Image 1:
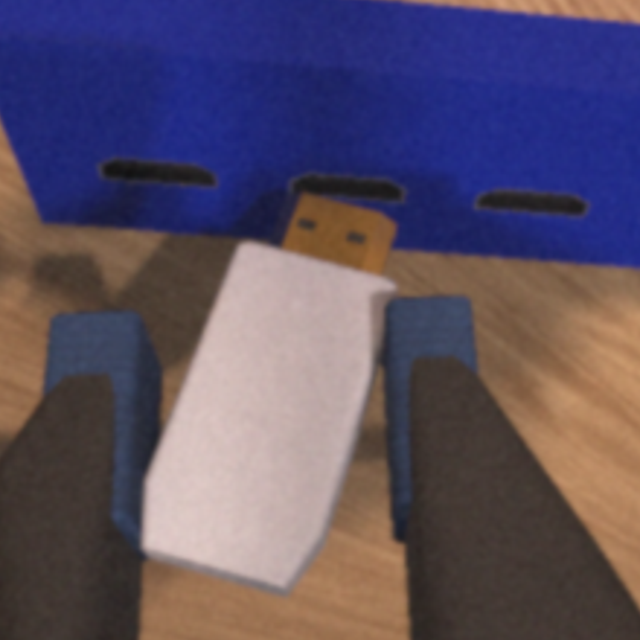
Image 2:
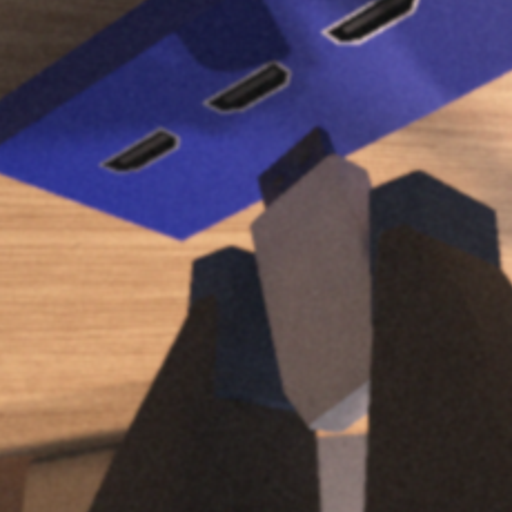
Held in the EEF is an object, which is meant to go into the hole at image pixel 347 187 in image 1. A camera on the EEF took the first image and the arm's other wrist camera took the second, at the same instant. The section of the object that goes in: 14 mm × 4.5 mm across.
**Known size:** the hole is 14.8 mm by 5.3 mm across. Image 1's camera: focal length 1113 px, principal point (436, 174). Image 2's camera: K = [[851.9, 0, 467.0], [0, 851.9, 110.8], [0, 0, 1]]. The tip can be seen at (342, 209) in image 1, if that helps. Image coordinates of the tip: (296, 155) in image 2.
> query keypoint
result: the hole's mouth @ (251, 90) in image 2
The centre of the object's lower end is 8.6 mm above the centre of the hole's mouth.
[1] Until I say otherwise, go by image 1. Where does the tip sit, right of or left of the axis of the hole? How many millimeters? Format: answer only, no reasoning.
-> 0 mm
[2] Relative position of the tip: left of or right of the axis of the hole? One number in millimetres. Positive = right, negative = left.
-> 0
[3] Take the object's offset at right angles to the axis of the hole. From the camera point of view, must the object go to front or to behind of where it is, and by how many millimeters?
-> To behind, 9 mm
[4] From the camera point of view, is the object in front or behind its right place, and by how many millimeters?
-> In front, 9 mm
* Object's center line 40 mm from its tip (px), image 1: (229, 532)
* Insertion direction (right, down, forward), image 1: [0.03, -0.86, 0.51]
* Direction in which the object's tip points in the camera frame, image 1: [0.25, -0.83, 0.49]
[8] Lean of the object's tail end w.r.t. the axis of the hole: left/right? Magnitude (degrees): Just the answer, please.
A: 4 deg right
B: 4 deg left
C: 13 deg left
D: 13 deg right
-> C
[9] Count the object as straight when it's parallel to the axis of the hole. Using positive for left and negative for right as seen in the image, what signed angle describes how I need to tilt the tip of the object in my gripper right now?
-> 13°
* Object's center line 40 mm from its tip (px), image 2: (356, 372)
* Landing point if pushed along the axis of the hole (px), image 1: (347, 150)
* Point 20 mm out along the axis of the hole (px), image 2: (253, 198)
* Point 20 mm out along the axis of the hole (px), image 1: (336, 325)
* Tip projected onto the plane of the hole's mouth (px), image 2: (293, 112)
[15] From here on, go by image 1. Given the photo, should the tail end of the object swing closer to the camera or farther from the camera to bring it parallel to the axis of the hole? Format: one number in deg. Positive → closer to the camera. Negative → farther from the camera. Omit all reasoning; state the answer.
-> 1
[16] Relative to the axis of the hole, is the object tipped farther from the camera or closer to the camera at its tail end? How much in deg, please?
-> Farther, 1 deg
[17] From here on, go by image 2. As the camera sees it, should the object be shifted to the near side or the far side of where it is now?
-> the near side
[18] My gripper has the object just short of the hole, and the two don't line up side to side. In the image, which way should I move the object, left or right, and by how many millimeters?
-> Left, 7 mm
